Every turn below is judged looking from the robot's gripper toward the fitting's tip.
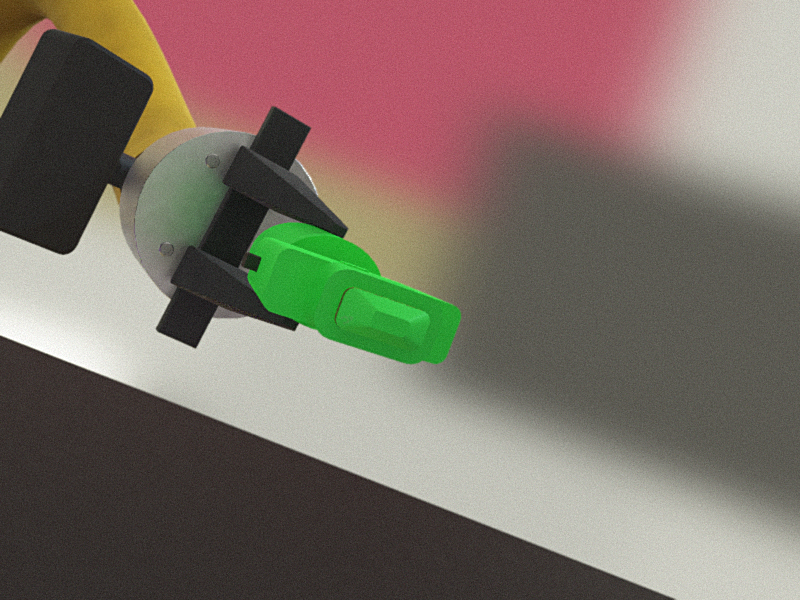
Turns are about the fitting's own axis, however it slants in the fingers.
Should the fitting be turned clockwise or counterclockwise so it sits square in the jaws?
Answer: counterclockwise

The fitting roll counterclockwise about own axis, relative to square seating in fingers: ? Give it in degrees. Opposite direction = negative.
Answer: -8
